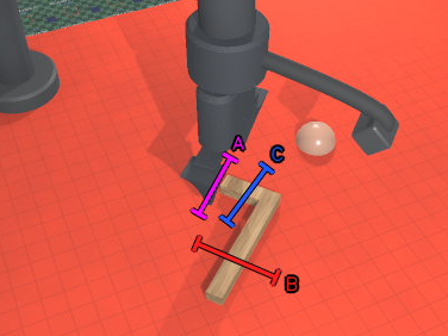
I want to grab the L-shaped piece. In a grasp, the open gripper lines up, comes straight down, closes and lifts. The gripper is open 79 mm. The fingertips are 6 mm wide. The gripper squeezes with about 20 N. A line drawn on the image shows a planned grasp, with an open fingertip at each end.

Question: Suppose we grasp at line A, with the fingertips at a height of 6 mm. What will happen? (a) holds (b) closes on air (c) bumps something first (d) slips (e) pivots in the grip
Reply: b
